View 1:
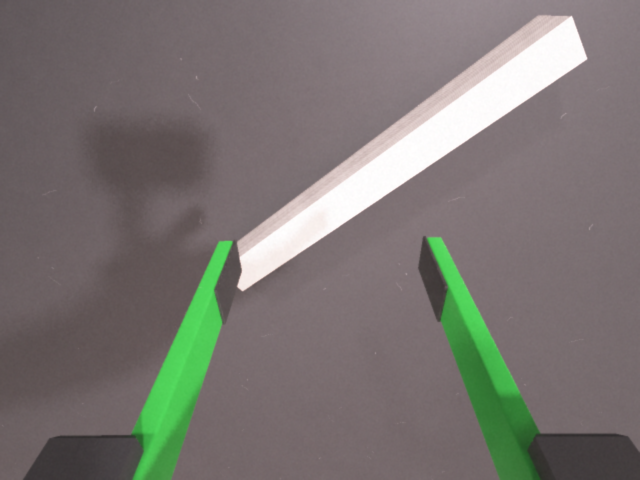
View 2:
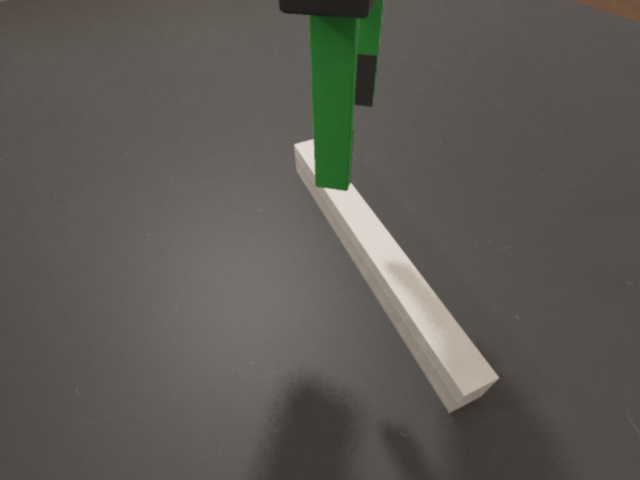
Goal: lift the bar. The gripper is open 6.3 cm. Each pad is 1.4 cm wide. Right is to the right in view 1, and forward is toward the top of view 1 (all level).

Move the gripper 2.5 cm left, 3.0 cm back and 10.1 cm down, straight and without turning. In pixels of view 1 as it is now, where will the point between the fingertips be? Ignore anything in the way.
(288, 199)

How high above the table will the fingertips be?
1.5 cm

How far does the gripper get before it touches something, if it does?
About 9.3 cm
